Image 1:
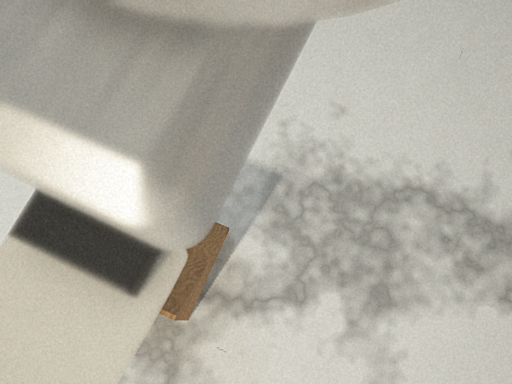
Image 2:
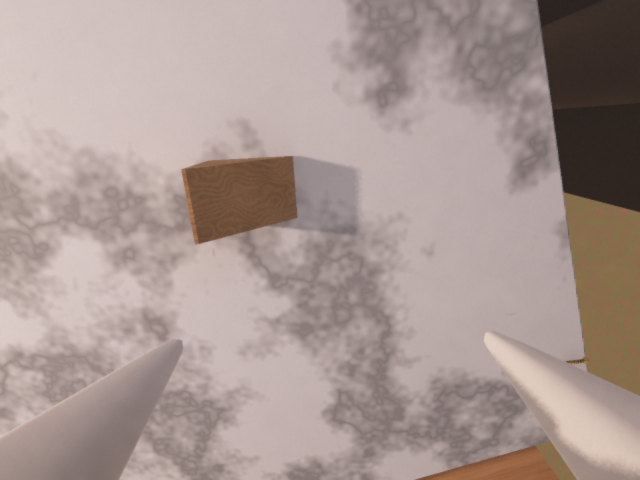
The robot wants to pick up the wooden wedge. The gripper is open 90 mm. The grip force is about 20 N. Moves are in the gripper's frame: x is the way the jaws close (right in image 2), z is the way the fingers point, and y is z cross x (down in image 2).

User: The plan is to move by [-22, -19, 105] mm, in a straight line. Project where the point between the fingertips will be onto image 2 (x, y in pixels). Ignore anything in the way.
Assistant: [284, 202]

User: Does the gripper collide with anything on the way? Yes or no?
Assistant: Yes

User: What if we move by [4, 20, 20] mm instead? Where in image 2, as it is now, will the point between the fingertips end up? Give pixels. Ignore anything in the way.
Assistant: [341, 353]

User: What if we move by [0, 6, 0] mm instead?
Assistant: [334, 356]
